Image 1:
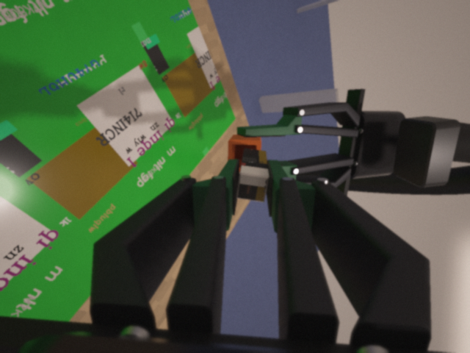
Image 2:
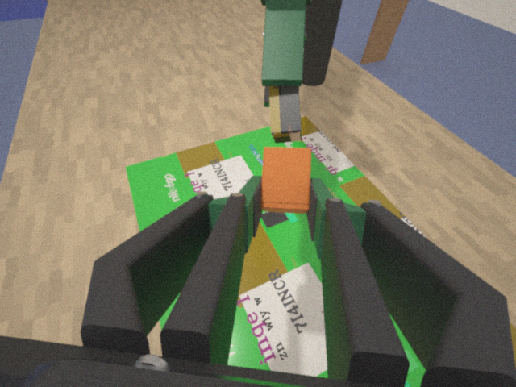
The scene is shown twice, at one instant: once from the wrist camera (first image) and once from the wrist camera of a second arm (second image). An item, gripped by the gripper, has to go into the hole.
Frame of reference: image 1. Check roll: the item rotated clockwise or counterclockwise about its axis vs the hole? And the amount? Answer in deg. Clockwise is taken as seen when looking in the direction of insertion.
clockwise, 5.9°
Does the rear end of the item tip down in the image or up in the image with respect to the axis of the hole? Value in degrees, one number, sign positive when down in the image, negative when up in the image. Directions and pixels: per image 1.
5.4
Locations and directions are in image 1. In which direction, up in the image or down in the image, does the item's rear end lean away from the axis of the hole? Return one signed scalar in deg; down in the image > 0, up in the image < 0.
5.4
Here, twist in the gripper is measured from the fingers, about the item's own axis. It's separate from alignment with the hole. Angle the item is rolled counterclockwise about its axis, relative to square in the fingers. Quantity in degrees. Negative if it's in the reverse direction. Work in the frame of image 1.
-7.2
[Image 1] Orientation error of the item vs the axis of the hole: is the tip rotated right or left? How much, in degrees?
left, 0.2°
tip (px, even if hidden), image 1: x=253, y=159
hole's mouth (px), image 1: x=244, y=156
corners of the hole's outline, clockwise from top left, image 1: x=232, y=144, x=256, y=145, x=255, y=168, x=232, y=167
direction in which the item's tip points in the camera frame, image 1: [0.10, -0.37, 0.92]
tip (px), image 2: x=287, y=138
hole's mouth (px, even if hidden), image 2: x=287, y=154
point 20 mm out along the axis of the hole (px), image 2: x=288, y=123
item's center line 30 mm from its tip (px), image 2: x=284, y=90
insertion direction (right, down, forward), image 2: [-0.06, 0.99, -0.15]
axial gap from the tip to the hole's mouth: 7.6 mm
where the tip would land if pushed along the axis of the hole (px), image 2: x=286, y=150
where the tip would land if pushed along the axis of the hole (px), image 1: x=253, y=157
